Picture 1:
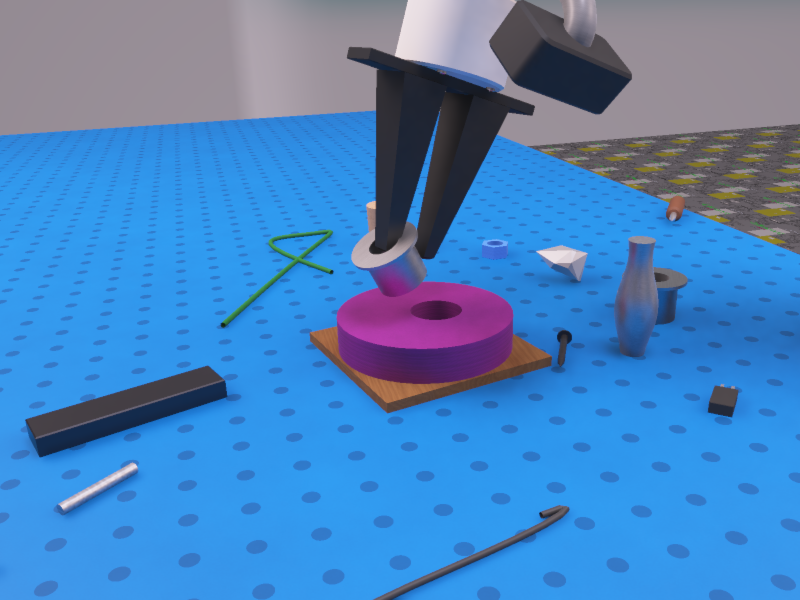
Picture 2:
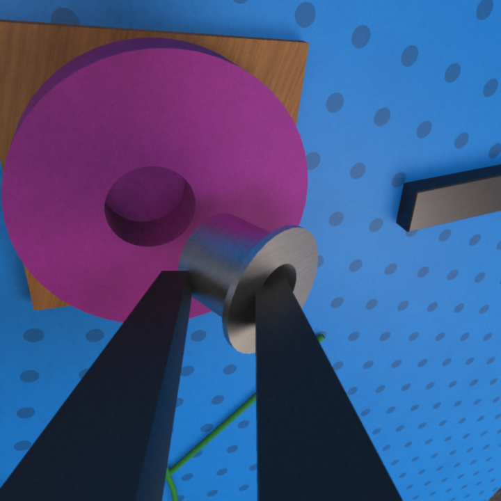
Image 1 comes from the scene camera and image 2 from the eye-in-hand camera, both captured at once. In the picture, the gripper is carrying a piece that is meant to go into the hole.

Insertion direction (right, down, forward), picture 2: [-0.33, -0.53, 0.78]
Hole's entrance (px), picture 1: (436, 310)
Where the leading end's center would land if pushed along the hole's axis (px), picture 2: (199, 226)
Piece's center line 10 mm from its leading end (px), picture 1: (395, 265)
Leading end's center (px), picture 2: (213, 256)
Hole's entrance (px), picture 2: (151, 208)
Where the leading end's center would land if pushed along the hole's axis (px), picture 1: (404, 311)
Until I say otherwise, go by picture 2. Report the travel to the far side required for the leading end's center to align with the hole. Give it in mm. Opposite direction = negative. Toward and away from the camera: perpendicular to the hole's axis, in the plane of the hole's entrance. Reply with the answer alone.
-13.0
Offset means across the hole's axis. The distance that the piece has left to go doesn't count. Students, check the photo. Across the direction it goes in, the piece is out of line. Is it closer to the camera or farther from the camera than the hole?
Farther
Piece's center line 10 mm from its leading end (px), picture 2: (236, 269)
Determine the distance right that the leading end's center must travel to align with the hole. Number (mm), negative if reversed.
-12.7
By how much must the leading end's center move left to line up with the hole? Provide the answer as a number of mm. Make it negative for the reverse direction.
+12.7
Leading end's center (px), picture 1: (403, 279)
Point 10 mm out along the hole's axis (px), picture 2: (156, 223)
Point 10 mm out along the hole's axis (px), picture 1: (435, 293)
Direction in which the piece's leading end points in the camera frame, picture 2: [-0.73, -0.38, 0.57]
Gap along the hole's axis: 19.5 mm
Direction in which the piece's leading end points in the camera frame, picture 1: [0.41, 0.71, 0.57]
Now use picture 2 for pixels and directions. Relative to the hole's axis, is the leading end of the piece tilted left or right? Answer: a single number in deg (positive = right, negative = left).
-27
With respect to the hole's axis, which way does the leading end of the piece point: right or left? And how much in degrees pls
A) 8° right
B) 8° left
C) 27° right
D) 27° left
D
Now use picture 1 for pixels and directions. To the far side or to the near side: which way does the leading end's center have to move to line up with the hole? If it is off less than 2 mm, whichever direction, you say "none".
none
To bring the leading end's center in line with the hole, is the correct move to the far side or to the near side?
Far side
